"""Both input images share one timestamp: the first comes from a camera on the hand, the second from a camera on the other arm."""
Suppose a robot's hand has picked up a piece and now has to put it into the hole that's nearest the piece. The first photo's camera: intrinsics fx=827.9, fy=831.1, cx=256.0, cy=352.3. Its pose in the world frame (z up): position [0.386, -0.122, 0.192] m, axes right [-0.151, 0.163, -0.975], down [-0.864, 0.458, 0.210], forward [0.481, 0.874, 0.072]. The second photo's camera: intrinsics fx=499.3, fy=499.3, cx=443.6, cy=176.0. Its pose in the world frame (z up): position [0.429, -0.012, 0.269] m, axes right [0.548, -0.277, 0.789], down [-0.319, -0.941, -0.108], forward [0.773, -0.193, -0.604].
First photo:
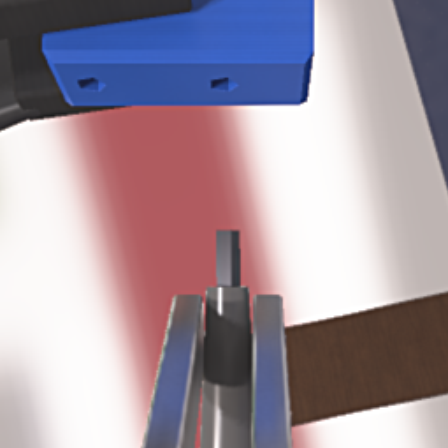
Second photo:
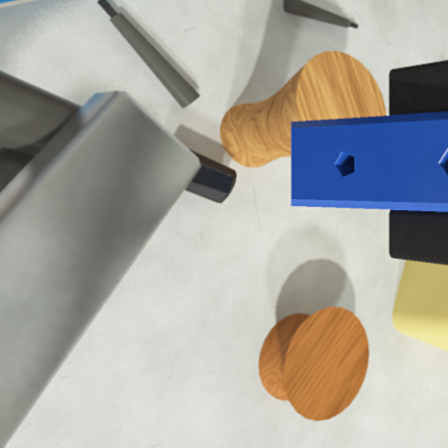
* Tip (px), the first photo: (226, 230)
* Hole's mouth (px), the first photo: (223, 84)
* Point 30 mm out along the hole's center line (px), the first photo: (221, 258)
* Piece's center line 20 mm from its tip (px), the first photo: (228, 356)
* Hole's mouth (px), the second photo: (345, 164)
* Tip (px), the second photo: (223, 185)
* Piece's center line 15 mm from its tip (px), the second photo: (117, 149)
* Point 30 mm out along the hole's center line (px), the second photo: (205, 159)
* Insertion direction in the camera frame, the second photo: [0.44, 0.00, 0.90]
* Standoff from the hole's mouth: 26.4 mm
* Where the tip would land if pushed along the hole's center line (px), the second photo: (341, 183)
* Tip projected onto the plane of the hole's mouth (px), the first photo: (228, 74)
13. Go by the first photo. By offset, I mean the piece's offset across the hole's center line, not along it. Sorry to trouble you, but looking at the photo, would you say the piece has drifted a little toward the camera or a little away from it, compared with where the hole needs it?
toward
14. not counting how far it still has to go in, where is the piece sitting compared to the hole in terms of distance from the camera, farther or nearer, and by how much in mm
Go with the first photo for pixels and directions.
nearer, 3.6 mm
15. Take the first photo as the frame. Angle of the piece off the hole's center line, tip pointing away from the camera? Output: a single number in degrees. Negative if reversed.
-17
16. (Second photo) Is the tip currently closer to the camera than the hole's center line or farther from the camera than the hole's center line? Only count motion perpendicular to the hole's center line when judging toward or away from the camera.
Farther
